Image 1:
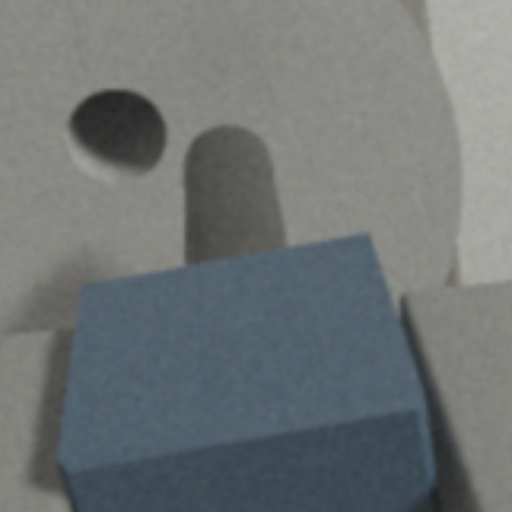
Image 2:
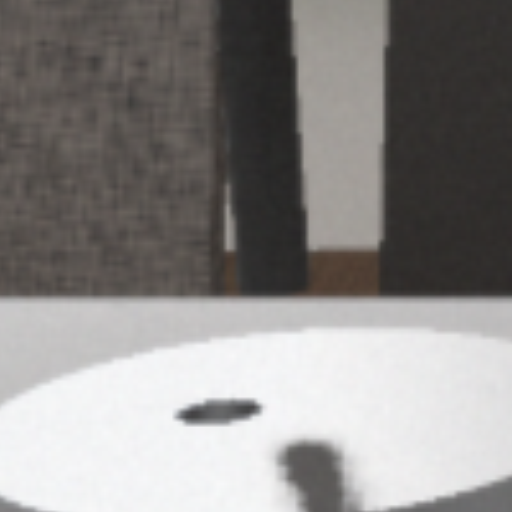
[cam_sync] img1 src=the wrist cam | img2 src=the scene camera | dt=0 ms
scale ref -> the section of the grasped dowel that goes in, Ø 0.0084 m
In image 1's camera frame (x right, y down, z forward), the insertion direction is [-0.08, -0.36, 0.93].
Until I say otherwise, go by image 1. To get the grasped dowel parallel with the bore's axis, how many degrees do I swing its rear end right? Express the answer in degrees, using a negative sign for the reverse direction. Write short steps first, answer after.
Tip at (227, 166)
50 mm back along its center line: (261, 487)
If it were straight, that would be at (280, 484)
The difference has a component of 18.3 px left
At about 17.09 px/mm, that's 18.3 / 17.09 = 1.1 mm
Its rear end leans asin(1.1 / 50) = 1° that way, so its tip points right
=> 1

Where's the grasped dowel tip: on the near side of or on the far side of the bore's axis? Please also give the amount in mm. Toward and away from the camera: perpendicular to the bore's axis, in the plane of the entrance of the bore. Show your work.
Image 1: tip at (227, 166), bore at (116, 136)
Image 2: tip at (274, 287), bore at (219, 411)
Let g be the gap along the axis, d the offset away from image 1's camera, and s the offset to the right in image 1
s ≈ 10.7 mm
In image 1 it looks 2.3 mm out along the axis: 0.35 g + 0.93 d - 0.11 s = 2.3
In image 2 it looks 13.5 mm out along the axis: 0.96 g - 0.21 d + 0.21 s = 13.5
Solving: g = 11.6 mm, d = -0.6 mm
=> 0.6 mm to the near side

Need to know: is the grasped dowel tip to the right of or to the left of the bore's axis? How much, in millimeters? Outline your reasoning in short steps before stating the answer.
Tip at (227, 166), bore at (116, 136)
Gap along the axis ≈ 11.7 mm
Pushed straight in, it lands at (220, 124)
Its miss has a component of 104.5 px right
Scale that way ≈ 9.77 px/mm
Offset = 104.5 / 9.77 = 10.7 mm
=> 10.7 mm right

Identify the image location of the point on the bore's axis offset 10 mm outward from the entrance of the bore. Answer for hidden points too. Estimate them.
(114, 173)

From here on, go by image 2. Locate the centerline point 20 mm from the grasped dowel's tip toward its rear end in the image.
(261, 115)

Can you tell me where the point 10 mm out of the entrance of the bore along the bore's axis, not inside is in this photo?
(213, 327)

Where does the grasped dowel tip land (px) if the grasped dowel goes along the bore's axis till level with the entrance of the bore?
(279, 385)

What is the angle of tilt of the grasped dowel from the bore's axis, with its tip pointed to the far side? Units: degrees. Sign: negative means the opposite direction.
1

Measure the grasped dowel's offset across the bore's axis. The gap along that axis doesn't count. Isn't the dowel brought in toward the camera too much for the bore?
No
